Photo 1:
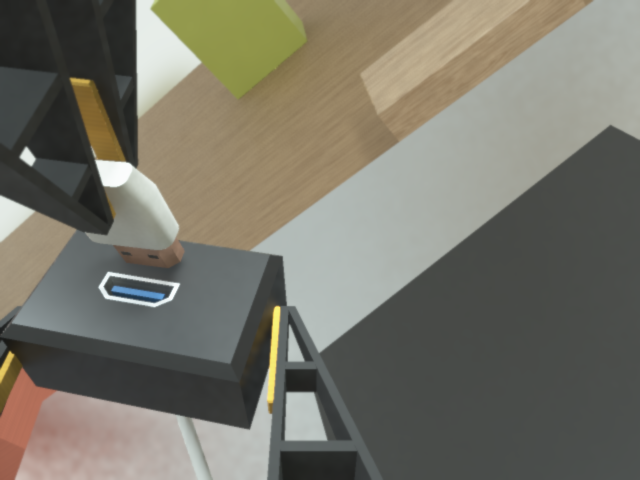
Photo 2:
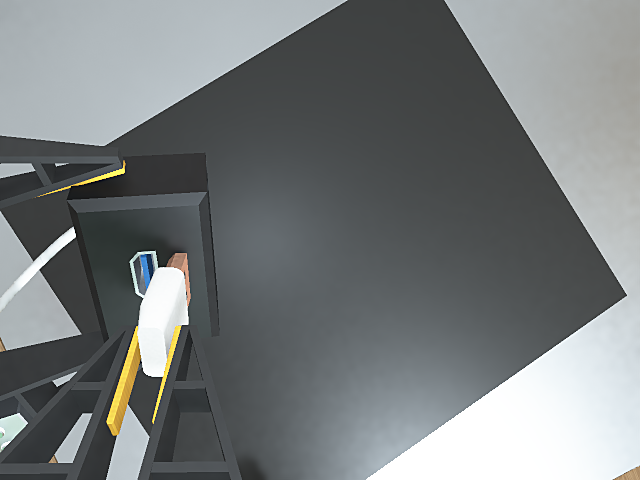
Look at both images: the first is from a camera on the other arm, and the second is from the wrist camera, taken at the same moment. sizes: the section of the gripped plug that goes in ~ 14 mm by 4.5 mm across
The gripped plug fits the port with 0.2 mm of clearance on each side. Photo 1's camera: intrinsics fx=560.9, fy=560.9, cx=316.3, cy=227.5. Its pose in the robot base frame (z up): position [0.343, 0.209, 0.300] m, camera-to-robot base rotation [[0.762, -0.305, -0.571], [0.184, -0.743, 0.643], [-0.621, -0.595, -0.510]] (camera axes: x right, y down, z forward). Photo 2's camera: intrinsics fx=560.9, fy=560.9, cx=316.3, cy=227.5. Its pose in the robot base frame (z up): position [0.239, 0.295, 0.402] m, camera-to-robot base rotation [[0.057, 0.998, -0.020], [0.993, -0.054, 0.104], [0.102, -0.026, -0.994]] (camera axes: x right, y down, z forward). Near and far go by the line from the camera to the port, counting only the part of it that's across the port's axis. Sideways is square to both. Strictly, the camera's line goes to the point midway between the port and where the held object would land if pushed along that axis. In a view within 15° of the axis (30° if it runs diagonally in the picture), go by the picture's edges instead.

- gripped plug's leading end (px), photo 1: [151, 257]
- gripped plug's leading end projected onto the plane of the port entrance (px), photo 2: [180, 272]
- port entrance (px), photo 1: [136, 290]

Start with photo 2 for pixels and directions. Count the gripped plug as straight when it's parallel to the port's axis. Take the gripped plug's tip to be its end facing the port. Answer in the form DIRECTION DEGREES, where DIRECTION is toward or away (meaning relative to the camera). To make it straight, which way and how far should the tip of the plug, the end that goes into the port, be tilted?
toward 3
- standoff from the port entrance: 1 mm
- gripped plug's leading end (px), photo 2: [179, 275]
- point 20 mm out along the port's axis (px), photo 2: [140, 335]

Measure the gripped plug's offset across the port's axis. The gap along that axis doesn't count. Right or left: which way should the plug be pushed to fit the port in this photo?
It should be pushed to the left.

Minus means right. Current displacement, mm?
-8 mm
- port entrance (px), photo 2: [146, 276]

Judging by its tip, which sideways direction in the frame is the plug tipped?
Right

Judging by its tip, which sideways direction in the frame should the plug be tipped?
Left
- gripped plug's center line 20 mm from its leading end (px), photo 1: [111, 199]
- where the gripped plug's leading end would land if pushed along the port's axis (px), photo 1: [152, 259]
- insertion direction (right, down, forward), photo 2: [-0.18, -0.59, 0.79]
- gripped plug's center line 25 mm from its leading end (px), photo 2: [156, 344]
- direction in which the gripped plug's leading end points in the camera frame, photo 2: [0.00, -0.52, 0.85]
